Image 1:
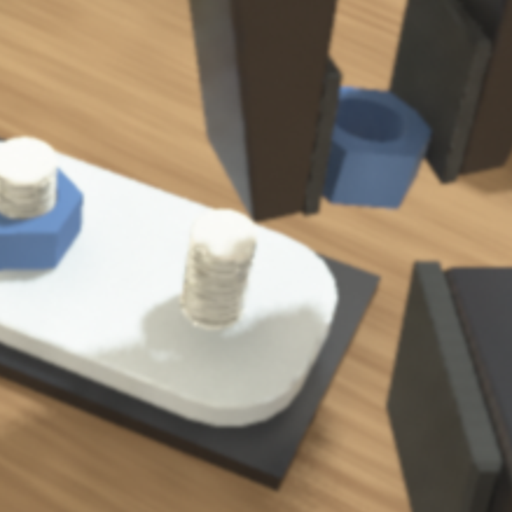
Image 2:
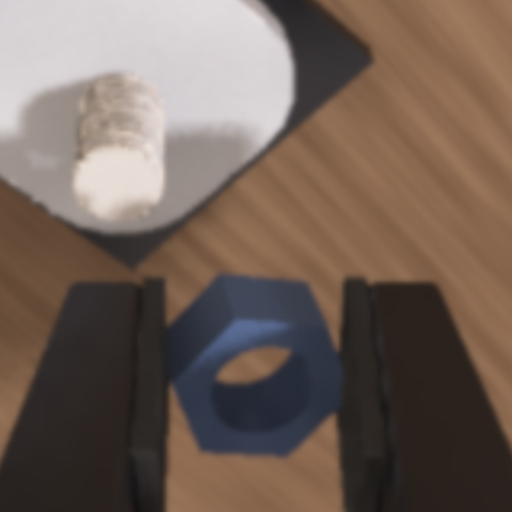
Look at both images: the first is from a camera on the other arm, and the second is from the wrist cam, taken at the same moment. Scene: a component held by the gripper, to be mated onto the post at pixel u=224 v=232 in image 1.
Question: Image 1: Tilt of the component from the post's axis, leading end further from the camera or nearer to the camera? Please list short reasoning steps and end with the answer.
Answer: If it were straight, the component would be seen about 47° from end-on
It's seen about 58° from end-on
Its rear end leans 58 - 47 = 11° further from the camera, so its leading end points nearer to the camera
Answer: Nearer
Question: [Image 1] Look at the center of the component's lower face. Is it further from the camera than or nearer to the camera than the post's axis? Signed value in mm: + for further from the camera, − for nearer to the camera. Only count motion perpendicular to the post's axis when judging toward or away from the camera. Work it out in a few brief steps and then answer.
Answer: Image 1: leading end at (350, 172), post at (224, 232)
Image 2: leading end at (245, 342), post at (117, 187)
Let g be the gap along the axis, d the offset away from image 1's camera, and s the offset to the right in image 1
s ≈ 15.4 mm
In image 1 it looks 10.4 mm out along the axis: 0.7 g + 0.71 d - 0.03 s = 10.4
In image 2 it looks 15.1 mm out along the axis: 0.59 g - 0.73 d + 0.34 s = 15.1
Solving: g = 16.1 mm, d = -0.5 mm
Answer: -0.5
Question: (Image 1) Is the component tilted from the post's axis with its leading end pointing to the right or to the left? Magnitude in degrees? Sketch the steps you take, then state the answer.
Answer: Leading end at (350, 172)
10 mm back along its center line: (370, 110)
If it were straight, that would be at (363, 117)
The difference has a component of 6.4 px to the right
At about 7.83 px/mm, that's 6.4 / 7.83 = 0.8 mm
Its rear end leans asin(0.8 / 10) = 5° that way, so its leading end points to the left
Answer: Left, 5°
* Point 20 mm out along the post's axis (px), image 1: (240, 129)
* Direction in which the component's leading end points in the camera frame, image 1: [-0.14, 0.78, 0.61]
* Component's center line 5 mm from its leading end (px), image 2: (255, 370)
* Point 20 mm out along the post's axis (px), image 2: (111, 308)
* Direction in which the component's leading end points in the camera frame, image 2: [-0.20, -0.53, 0.82]
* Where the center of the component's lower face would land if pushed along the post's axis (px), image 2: (239, 244)
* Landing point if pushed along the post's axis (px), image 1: (331, 254)
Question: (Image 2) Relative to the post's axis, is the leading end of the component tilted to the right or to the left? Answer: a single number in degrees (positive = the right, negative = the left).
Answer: -9
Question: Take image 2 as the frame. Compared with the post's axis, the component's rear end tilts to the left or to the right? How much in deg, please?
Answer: Right, 9°
